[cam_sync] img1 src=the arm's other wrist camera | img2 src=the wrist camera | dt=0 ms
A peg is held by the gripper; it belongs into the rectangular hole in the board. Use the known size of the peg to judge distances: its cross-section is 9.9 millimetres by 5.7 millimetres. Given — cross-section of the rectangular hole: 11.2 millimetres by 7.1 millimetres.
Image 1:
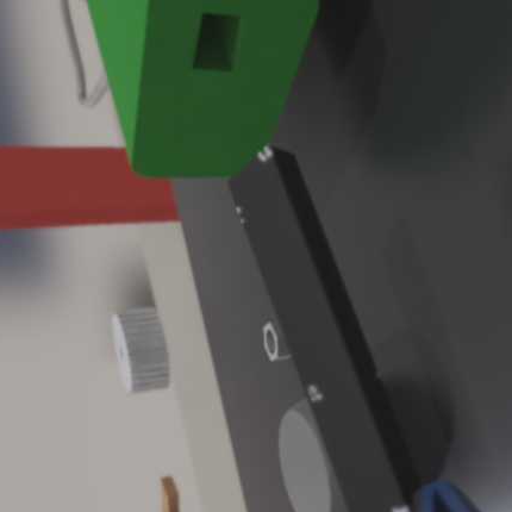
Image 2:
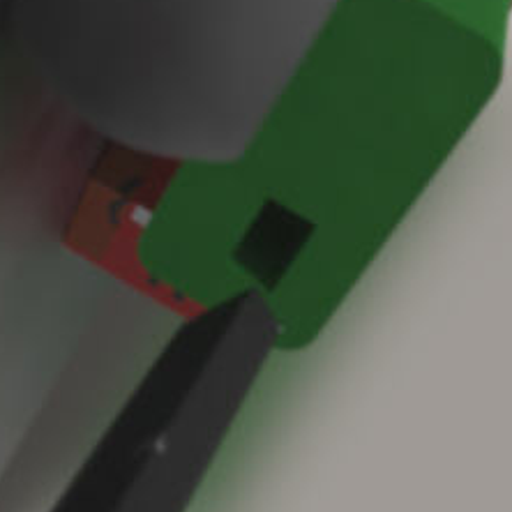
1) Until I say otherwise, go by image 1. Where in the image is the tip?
x=260, y=167

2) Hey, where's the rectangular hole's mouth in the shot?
x=218, y=43

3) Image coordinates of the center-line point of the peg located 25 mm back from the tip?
x=314, y=312

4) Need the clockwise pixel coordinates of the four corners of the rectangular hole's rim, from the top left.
x=202, y=12, x=247, y=17, x=233, y=71, x=191, y=69

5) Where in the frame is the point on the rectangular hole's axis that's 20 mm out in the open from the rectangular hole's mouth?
x=251, y=148

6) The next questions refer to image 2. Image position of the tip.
x=231, y=325

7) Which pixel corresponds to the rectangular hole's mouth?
x=269, y=246

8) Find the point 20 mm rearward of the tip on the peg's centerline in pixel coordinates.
x=183, y=402

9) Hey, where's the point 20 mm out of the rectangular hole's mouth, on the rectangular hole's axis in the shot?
x=239, y=317

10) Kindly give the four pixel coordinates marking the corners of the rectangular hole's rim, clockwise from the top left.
x=268, y=196, x=317, y=225, x=271, y=293, x=224, y=265

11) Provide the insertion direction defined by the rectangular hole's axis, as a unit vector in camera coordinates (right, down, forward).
[0.31, -0.52, 0.79]

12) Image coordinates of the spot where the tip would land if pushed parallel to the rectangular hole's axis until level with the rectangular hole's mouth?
x=267, y=241

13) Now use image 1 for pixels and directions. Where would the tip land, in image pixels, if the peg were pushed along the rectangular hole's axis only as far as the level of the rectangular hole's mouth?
x=221, y=46

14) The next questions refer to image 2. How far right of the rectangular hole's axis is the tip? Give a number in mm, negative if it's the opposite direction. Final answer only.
-0.5

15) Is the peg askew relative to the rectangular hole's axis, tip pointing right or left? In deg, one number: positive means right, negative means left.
4

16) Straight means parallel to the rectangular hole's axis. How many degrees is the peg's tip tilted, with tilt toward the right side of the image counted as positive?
4°

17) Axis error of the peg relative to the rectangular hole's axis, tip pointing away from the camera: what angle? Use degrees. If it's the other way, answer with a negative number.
3

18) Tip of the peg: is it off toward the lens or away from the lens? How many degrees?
Away from the lens, 3°

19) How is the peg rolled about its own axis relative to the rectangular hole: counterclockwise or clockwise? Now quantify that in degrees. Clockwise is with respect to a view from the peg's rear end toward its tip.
28° clockwise

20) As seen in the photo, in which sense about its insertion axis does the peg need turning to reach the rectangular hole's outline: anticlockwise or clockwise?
anticlockwise

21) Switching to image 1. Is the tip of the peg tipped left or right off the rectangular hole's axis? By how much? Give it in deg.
3° left

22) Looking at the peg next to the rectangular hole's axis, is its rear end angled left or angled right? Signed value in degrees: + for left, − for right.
-3
